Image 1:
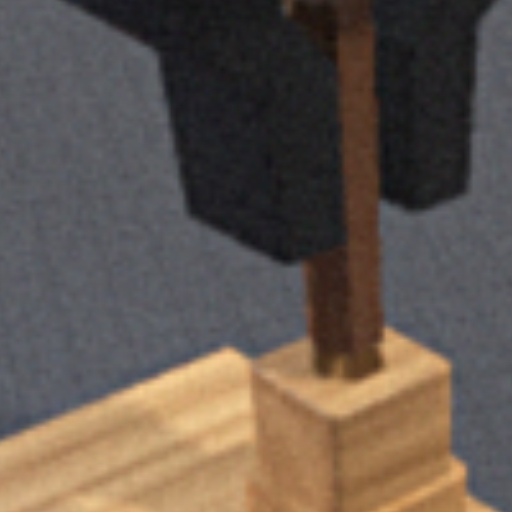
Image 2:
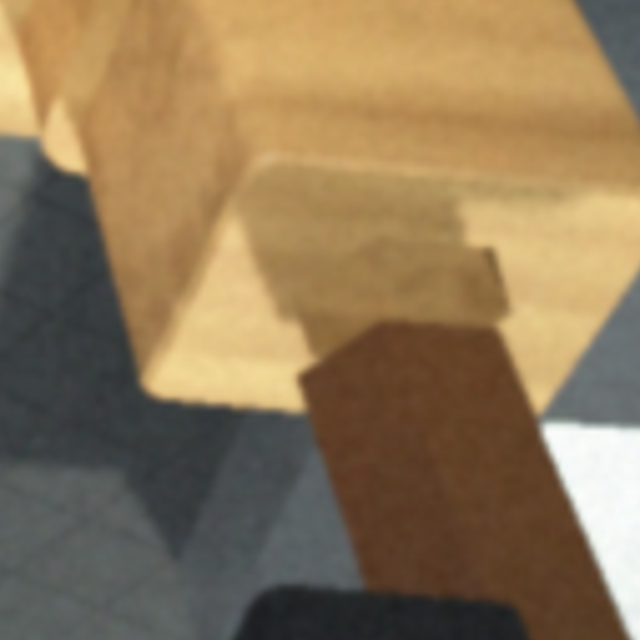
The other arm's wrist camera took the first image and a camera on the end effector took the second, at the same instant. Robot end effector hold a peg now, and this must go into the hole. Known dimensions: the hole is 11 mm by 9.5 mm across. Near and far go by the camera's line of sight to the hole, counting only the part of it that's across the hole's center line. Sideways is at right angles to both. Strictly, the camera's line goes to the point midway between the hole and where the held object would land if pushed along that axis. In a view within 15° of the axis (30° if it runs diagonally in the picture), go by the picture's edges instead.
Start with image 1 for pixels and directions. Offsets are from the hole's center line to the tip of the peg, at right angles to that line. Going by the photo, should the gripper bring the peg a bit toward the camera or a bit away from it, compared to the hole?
A bit away from the camera, 0.9 mm.
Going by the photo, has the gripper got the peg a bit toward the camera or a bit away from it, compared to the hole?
A bit toward the camera, 0.9 mm.
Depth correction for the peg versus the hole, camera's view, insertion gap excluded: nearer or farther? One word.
farther
